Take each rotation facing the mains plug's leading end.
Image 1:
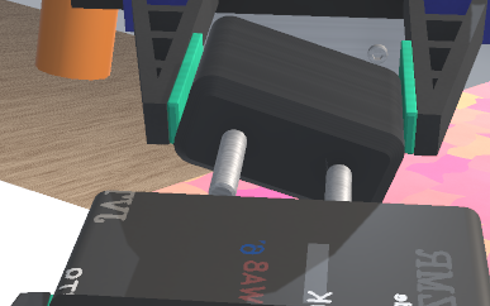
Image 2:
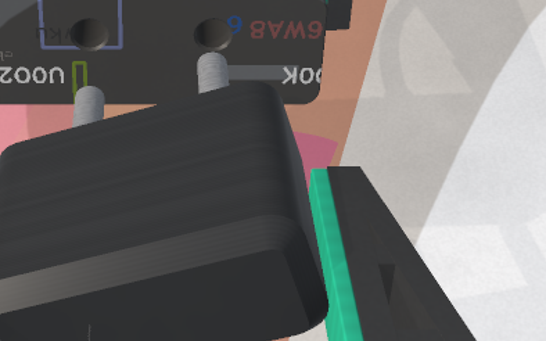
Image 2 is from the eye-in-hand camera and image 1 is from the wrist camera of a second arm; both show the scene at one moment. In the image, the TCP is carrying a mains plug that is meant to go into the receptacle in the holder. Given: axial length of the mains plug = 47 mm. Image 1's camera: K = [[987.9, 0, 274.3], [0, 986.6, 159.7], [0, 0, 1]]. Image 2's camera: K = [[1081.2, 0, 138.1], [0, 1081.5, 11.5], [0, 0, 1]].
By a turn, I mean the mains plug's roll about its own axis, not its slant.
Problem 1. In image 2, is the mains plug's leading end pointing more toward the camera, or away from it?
Away
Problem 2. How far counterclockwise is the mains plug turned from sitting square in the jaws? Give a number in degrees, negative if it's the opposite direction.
-18.5
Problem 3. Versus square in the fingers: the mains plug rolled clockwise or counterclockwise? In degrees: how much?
18.5° clockwise
